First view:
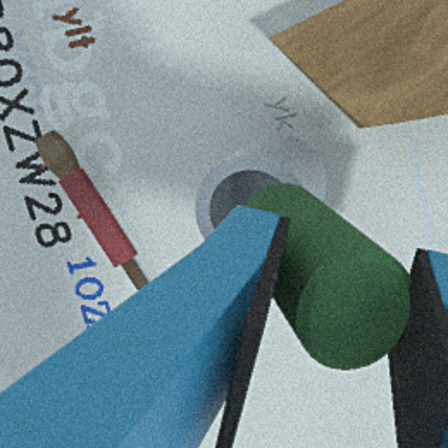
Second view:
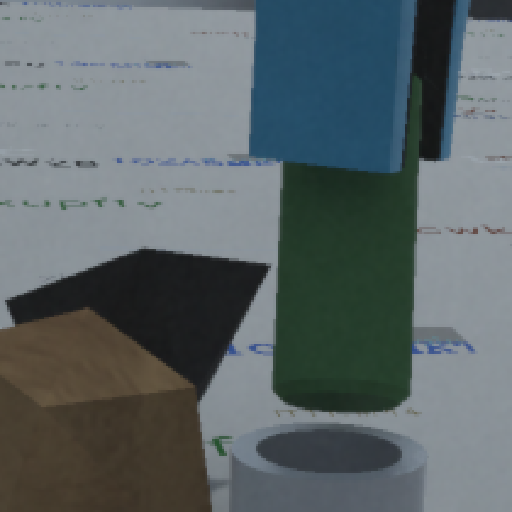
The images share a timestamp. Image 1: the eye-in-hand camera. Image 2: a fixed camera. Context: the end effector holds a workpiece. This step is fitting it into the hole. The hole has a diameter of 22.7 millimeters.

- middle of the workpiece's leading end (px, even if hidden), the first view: (279, 224)
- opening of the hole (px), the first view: (252, 212)
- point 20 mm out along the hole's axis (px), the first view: (230, 237)
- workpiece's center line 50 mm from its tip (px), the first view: (351, 303)
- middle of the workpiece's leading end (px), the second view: (340, 402)
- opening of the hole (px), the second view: (329, 450)
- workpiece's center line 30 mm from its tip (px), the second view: (348, 218)
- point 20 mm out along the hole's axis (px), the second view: (335, 325)
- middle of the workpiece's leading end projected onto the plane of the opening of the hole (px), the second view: (339, 435)
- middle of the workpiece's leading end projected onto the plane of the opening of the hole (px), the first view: (284, 218)
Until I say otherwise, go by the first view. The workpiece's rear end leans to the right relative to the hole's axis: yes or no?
yes
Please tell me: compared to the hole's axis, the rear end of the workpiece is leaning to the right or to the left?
right
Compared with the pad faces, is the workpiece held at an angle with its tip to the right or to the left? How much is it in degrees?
left, 20°
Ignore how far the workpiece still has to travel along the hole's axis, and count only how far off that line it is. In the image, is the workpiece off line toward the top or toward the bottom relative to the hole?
Toward the bottom
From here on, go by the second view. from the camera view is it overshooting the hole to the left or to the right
to the right
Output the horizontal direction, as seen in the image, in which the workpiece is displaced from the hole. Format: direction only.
right
